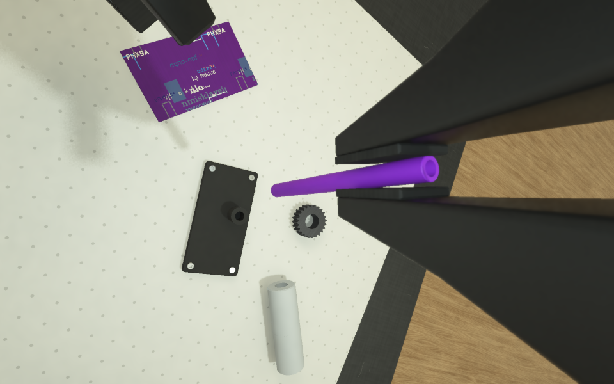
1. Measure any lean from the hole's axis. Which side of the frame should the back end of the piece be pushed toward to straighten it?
Left

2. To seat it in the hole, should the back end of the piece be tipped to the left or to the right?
left

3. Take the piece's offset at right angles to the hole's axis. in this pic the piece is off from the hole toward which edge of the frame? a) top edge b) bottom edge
a

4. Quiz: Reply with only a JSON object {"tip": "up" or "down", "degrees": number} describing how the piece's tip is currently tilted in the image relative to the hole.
{"tip": "down", "degrees": 4}
